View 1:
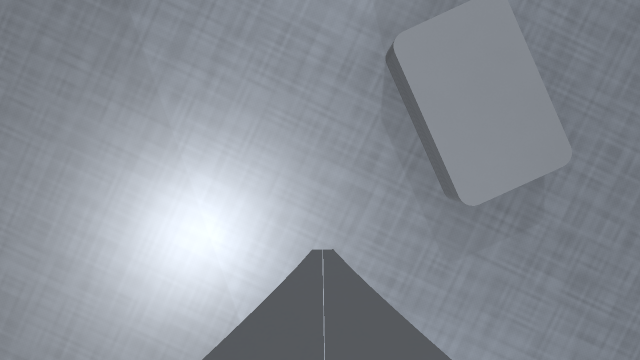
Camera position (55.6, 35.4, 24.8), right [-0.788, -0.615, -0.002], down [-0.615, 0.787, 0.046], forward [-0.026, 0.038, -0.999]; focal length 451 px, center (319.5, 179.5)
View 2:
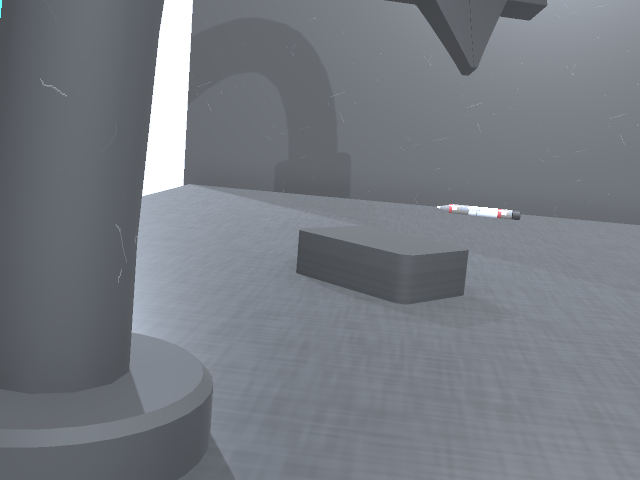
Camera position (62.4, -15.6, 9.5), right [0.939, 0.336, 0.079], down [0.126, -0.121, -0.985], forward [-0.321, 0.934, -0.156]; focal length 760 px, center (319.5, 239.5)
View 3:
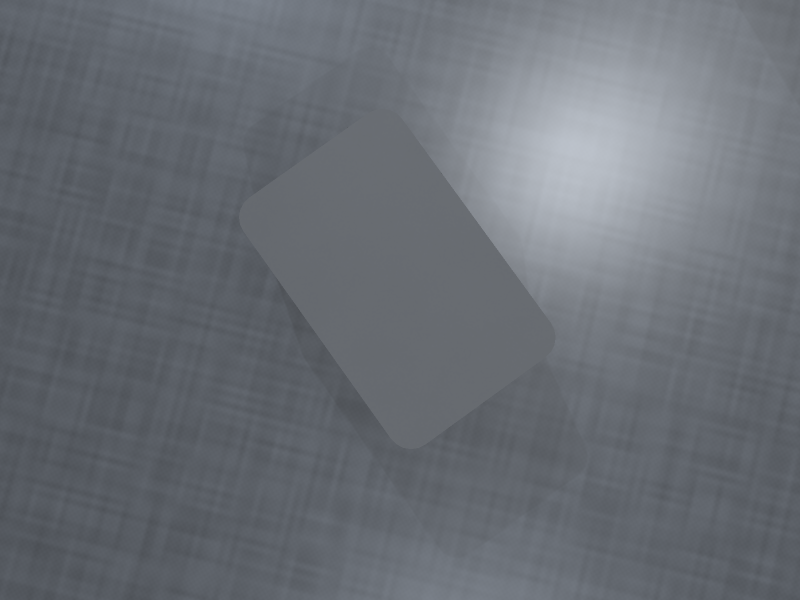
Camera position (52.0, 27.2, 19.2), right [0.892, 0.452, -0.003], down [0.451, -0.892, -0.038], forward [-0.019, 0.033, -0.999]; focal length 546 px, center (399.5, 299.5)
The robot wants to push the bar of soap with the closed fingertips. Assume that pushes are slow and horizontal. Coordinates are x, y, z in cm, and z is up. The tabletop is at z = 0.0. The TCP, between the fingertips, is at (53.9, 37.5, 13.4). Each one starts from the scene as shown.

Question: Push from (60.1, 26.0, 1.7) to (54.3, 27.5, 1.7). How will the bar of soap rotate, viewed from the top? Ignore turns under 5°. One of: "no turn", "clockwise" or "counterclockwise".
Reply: no turn

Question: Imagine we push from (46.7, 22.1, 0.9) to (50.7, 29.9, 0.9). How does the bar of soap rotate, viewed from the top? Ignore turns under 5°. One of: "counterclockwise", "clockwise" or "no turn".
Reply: clockwise

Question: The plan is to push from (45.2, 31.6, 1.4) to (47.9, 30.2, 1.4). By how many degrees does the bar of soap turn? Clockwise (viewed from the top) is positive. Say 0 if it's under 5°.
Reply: 0

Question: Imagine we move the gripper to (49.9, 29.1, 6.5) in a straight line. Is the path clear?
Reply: Yes.

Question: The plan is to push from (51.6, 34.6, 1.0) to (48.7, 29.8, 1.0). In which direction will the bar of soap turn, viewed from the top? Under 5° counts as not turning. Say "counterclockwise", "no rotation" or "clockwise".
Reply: counterclockwise

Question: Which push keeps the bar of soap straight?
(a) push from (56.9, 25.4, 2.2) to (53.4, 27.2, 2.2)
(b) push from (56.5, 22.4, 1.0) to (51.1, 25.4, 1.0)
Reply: (a)
